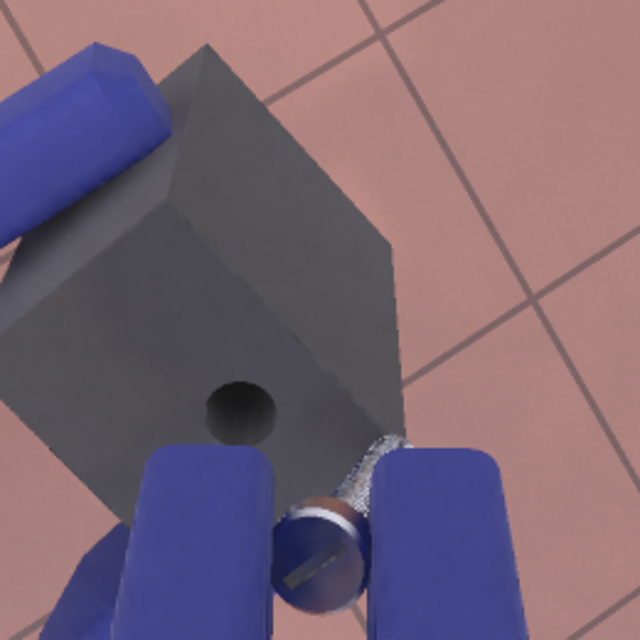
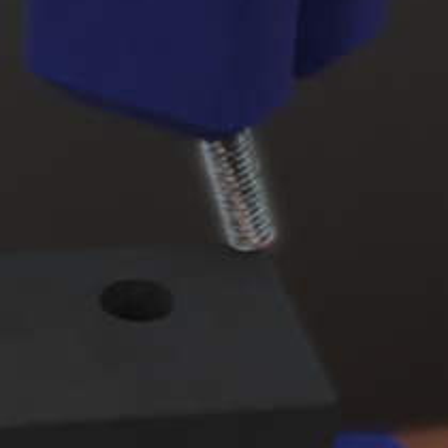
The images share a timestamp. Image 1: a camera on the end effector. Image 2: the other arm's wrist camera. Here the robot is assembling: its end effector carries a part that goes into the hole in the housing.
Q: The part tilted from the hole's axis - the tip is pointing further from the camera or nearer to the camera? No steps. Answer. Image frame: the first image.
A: Further
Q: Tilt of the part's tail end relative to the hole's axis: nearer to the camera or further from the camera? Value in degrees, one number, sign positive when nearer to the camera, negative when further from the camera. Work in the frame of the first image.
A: 11
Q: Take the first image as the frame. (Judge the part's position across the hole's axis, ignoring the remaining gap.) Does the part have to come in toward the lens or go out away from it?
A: in
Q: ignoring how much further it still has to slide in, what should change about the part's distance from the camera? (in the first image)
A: make it closer
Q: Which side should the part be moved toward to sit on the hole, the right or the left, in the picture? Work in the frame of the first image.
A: left
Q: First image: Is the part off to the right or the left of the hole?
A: It's off to the right.
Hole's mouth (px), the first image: (240, 414)
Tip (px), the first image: (393, 456)
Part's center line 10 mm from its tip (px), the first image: (354, 511)
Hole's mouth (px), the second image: (137, 300)
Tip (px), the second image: (252, 236)
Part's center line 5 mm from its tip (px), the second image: (234, 171)
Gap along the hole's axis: 0.6 mm
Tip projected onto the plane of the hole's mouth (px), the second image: (251, 244)
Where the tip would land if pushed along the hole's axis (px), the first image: (393, 451)
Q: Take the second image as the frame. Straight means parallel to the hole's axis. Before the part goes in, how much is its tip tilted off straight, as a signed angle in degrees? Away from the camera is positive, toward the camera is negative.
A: +9°
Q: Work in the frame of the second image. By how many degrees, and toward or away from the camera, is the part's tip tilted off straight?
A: 9 degrees, away from the camera.
